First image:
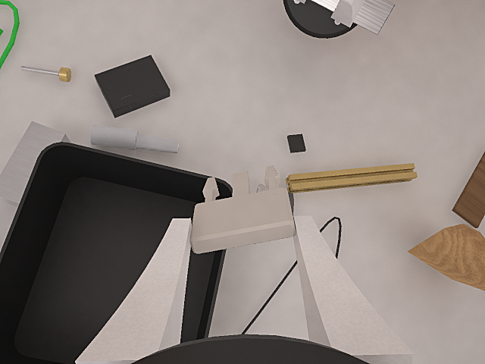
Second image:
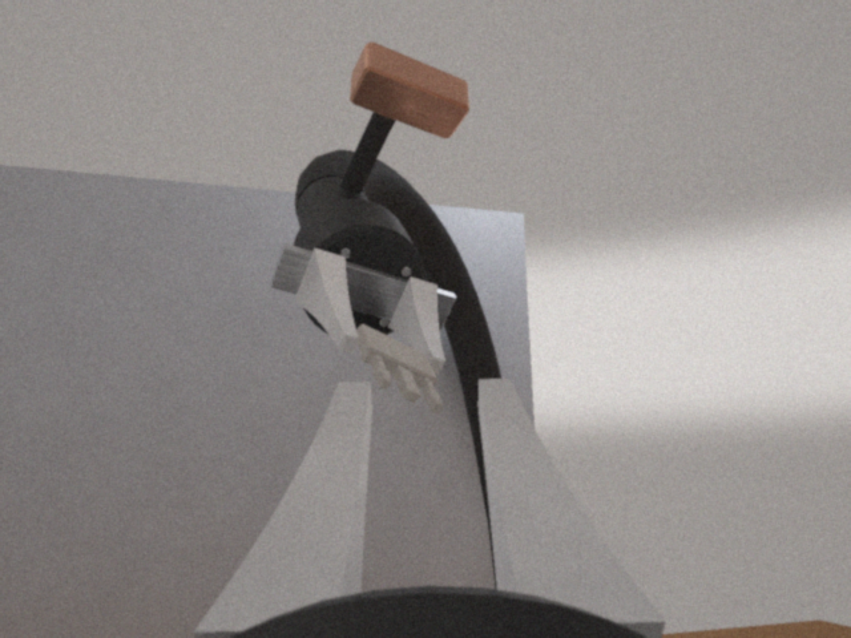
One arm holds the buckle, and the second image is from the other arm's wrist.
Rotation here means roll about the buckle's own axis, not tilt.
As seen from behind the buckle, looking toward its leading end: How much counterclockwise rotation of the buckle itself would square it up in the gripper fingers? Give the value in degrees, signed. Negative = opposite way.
-11

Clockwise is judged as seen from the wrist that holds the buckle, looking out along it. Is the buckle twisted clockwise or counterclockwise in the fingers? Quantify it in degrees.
Counterclockwise, 11 deg
